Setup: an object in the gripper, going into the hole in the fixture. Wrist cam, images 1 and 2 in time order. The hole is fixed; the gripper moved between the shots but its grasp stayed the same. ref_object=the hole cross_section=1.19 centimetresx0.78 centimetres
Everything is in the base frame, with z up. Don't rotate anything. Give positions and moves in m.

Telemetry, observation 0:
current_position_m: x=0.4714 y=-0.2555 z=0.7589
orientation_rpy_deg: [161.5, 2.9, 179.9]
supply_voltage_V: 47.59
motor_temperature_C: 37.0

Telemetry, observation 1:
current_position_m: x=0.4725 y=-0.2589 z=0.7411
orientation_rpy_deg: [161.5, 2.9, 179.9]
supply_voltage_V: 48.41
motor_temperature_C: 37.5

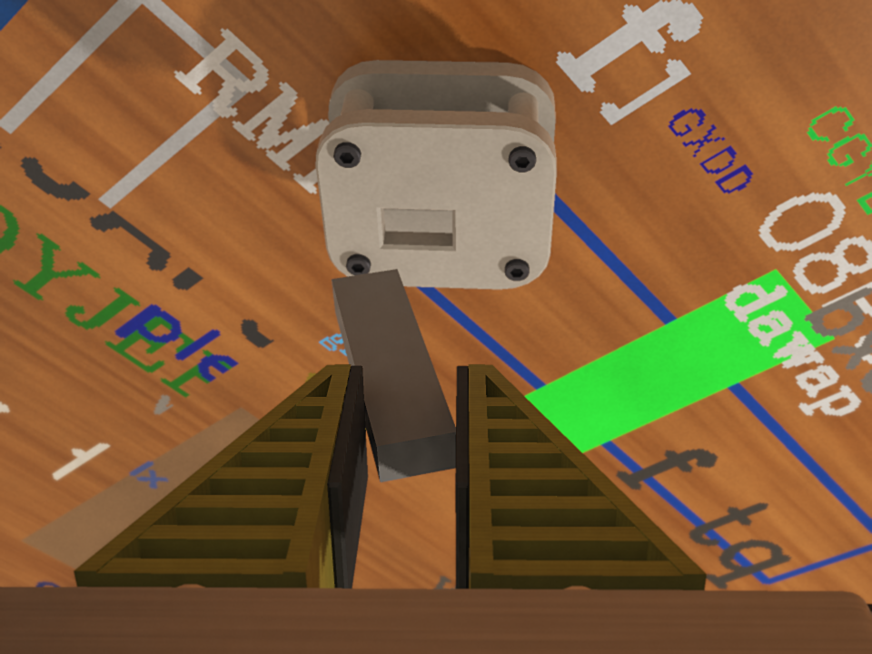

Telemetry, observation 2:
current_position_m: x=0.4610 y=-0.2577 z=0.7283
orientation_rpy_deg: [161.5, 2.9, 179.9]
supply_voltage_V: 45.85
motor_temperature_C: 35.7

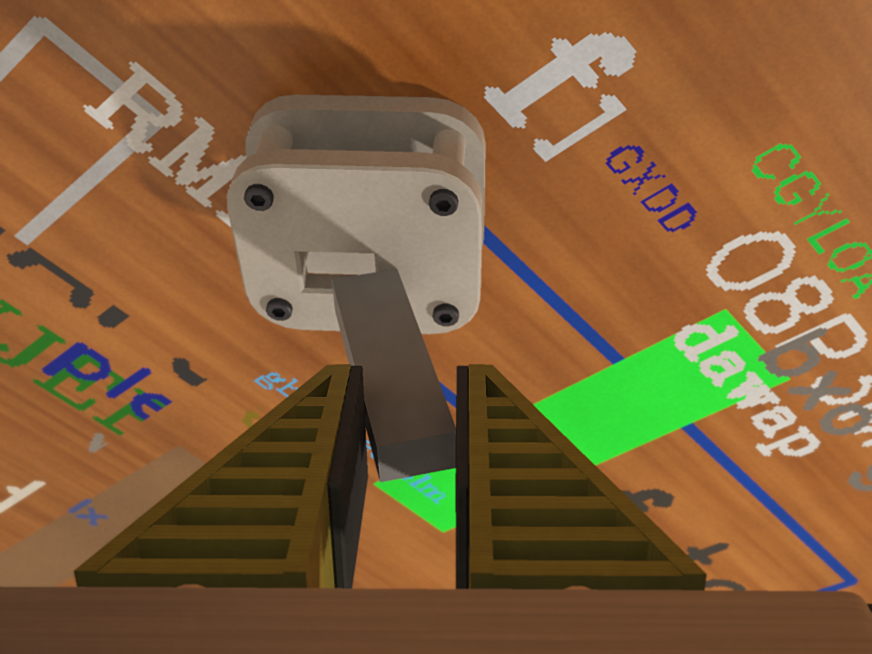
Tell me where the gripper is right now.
x=0.4610 y=-0.2577 z=0.7283
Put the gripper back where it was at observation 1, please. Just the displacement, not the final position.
x=0.0115 y=-0.0012 z=0.0128
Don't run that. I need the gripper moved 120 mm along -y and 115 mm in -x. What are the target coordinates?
x=0.3460 y=-0.3777 z=0.7283
